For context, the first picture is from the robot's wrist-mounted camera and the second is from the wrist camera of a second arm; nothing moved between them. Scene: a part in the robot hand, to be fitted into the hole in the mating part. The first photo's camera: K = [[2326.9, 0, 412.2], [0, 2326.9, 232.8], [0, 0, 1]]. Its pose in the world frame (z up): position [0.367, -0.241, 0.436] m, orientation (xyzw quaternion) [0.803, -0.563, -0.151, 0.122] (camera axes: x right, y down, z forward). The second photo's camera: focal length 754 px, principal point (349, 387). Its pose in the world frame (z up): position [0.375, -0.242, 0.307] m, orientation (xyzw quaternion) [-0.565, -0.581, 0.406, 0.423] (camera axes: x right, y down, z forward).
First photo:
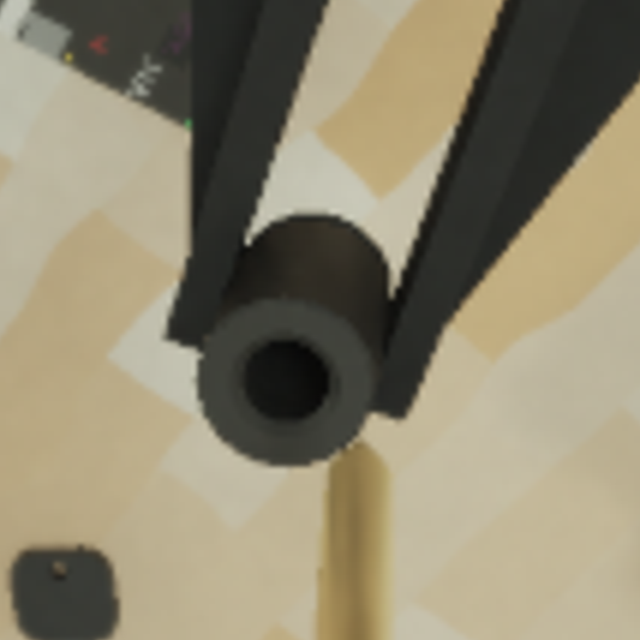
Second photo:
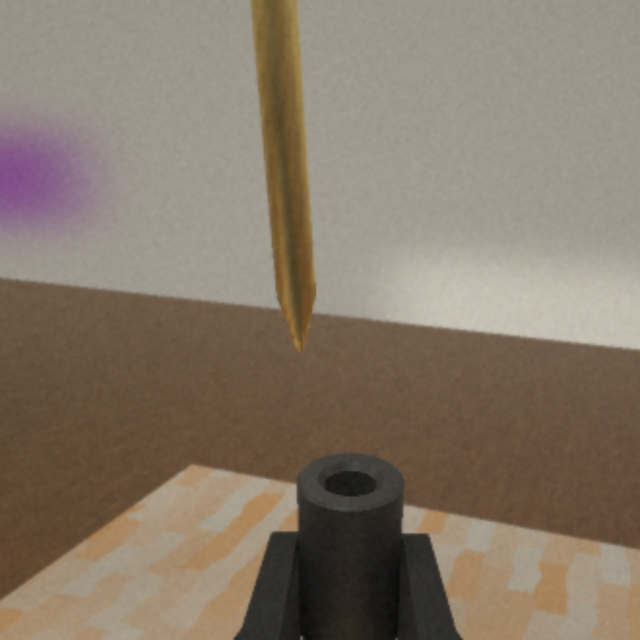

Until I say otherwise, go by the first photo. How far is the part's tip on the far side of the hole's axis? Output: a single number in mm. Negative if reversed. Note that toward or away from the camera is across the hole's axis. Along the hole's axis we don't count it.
-4.9
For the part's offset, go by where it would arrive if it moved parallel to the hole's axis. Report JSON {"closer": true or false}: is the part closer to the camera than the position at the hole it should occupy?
{"closer": true}
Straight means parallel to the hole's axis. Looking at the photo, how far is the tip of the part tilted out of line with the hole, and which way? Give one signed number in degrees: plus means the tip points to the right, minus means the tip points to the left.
-3°
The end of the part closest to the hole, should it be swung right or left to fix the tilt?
It should be swung right.
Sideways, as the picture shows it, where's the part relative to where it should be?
Too far right
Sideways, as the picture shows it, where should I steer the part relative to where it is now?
Further left
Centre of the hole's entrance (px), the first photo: (285, 385)
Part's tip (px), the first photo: (359, 443)
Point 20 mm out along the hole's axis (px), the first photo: (258, 475)
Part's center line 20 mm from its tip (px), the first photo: (355, 555)
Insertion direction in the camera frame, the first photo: [0.05, -0.28, 0.96]
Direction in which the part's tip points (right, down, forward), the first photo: [-0.01, -0.28, 0.96]
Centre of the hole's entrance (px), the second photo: (350, 478)
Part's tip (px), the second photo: (300, 350)
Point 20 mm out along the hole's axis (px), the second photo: (352, 345)
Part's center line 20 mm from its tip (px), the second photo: (287, 183)
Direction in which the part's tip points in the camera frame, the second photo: [0.04, 0.90, 0.43]
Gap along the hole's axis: 21.4 mm
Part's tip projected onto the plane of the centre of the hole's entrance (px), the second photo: (303, 499)
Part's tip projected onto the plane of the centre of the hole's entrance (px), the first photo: (377, 350)
